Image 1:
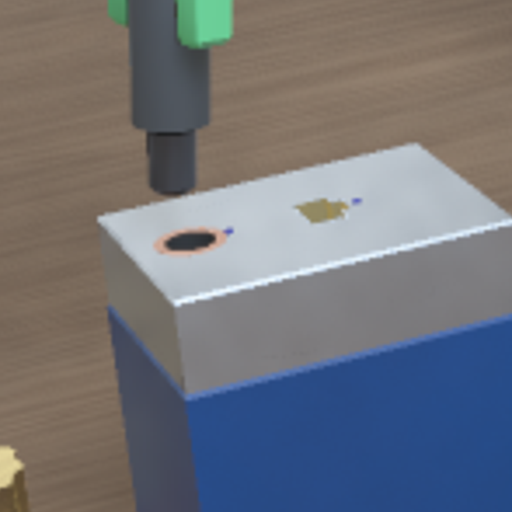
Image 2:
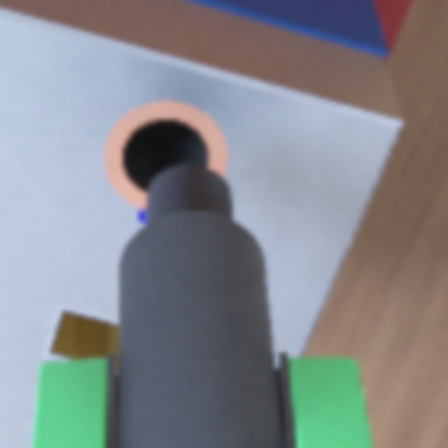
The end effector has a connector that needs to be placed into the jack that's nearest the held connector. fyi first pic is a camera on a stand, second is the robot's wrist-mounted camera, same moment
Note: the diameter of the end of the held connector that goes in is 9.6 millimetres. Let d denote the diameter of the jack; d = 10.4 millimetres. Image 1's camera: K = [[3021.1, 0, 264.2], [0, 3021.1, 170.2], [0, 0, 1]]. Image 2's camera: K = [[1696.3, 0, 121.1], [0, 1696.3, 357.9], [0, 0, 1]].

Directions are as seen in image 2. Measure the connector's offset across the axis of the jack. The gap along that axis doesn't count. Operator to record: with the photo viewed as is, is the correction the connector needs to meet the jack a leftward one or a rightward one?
Leftward
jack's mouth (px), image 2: (165, 158)
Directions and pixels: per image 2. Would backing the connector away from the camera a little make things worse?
No
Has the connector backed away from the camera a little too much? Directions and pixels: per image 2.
No
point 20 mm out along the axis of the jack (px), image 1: (177, 146)
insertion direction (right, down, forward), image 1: [0.12, 0.93, 0.34]
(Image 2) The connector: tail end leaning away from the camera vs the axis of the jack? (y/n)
yes
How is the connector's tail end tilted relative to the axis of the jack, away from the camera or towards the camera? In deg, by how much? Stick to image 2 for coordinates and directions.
8 degrees away
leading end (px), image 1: (172, 191)
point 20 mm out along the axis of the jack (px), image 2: (167, 243)
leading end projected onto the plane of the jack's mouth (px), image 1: (179, 240)
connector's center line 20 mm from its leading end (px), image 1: (170, 92)
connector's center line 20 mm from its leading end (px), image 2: (193, 306)
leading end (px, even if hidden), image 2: (188, 192)
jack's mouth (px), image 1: (190, 241)
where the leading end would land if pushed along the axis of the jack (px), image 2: (186, 150)
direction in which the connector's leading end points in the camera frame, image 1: [0.01, 0.96, 0.27]
